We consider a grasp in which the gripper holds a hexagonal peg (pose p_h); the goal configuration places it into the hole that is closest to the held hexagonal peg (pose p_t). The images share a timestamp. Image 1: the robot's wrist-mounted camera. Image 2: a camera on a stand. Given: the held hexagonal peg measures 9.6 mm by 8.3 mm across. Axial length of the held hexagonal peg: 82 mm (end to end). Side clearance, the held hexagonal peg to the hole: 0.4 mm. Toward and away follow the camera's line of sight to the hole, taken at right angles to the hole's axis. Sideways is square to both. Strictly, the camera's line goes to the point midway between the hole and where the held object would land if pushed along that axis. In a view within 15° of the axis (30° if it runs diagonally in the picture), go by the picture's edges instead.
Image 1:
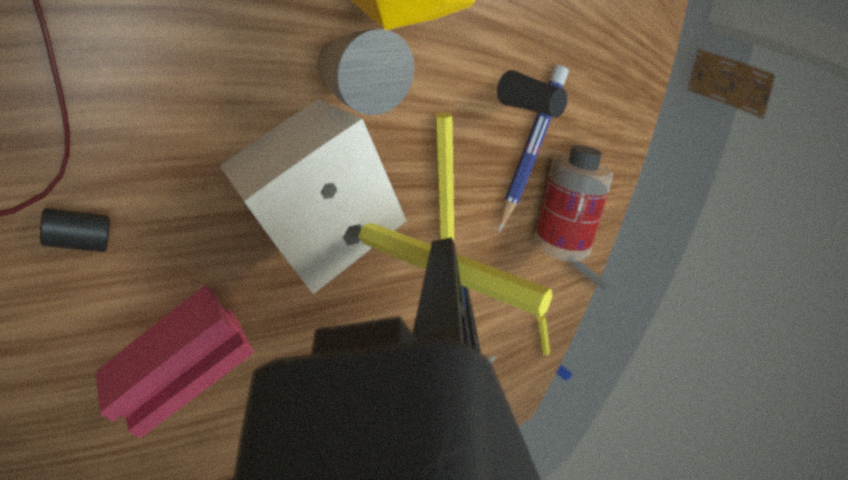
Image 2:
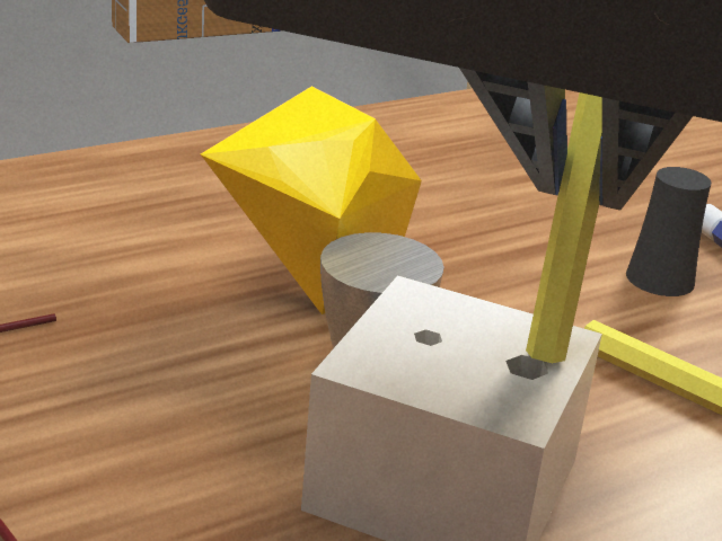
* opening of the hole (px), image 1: (353, 234)
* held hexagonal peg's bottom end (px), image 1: (367, 233)
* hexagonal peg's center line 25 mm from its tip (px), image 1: (411, 250)
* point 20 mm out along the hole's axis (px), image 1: (379, 257)
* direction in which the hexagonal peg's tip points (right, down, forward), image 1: [-0.76, -0.28, 0.59]
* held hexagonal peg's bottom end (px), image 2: (545, 355)
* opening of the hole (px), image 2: (526, 367)
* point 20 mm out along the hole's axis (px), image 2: (540, 293)
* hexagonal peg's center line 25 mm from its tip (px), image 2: (566, 255)
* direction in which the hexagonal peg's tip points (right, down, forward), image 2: [-0.16, 0.95, 0.27]
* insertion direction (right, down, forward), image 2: [-0.08, 0.87, 0.49]
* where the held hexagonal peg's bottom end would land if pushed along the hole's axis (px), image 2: (544, 359)
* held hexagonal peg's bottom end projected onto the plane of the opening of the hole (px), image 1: (365, 232)
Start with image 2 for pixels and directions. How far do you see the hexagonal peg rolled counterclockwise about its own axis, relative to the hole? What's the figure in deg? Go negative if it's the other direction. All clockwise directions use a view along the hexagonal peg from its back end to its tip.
2
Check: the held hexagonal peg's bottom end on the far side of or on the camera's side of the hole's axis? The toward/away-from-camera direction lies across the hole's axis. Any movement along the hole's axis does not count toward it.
far side
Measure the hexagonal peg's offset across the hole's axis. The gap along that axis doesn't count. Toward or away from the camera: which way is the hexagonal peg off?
Away from the camera
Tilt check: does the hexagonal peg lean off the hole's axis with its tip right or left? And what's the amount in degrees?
1° left
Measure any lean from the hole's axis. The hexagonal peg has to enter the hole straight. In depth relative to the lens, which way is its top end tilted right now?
Away from the lens
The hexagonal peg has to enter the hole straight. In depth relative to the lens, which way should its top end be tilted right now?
Toward the lens
